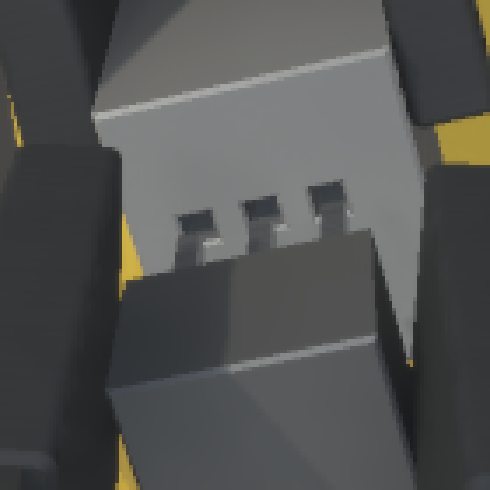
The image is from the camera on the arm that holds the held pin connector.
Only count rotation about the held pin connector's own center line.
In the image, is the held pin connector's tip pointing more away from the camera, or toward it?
away
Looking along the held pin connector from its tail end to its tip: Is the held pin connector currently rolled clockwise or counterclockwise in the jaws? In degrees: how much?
17.1° counterclockwise
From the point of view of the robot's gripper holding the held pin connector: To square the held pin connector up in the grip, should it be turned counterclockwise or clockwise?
clockwise
